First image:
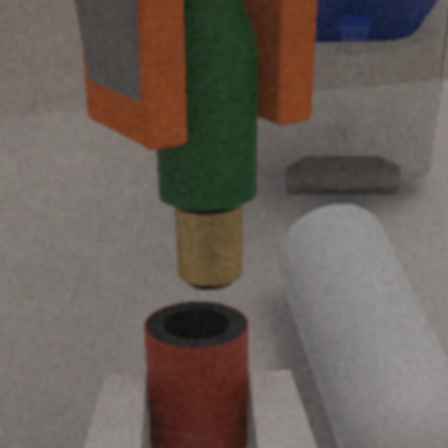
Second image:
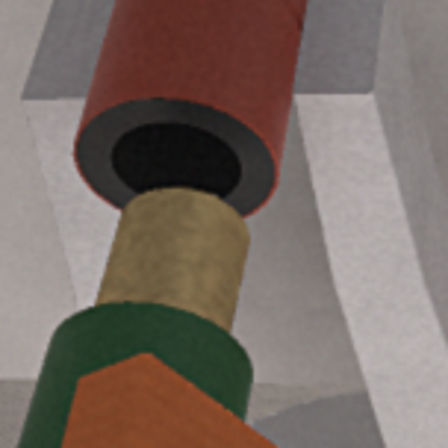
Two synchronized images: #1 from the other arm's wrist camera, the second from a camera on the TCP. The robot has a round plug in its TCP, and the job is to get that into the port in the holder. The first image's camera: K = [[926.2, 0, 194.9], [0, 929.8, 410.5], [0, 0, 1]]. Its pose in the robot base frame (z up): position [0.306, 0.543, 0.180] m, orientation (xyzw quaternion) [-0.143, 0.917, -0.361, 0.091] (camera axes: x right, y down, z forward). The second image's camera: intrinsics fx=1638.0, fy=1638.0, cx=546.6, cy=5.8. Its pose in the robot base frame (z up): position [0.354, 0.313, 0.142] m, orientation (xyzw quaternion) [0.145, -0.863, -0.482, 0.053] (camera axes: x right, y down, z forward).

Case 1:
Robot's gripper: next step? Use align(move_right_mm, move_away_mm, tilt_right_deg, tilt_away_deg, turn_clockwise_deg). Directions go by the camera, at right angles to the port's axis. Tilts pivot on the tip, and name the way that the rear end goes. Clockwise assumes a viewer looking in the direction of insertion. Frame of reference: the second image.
align(-1.8, 2.1, 2, 2, 0)
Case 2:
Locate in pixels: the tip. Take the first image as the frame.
(210, 281)
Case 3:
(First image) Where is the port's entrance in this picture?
(196, 324)
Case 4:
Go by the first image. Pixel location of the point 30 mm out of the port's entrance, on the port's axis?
(192, 135)
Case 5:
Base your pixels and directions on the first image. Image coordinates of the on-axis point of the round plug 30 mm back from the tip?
(204, 82)
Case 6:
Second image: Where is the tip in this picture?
(188, 217)
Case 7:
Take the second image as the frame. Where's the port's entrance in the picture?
(176, 165)
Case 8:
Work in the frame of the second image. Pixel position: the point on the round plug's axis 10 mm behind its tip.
(162, 320)
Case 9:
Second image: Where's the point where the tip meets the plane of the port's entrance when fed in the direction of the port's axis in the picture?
(202, 153)
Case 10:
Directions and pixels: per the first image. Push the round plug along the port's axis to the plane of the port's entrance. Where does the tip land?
(211, 319)
